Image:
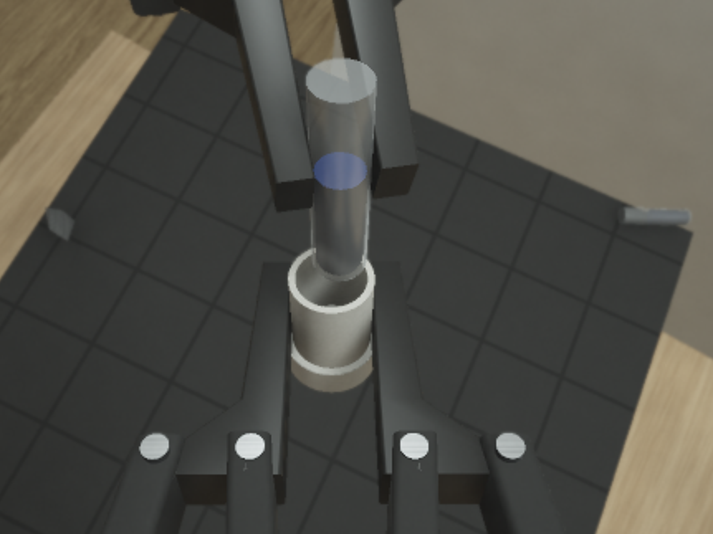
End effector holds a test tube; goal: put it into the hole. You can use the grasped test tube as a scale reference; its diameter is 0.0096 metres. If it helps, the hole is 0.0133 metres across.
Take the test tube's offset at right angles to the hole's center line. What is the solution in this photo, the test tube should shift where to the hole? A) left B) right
A
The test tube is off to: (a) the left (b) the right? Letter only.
b
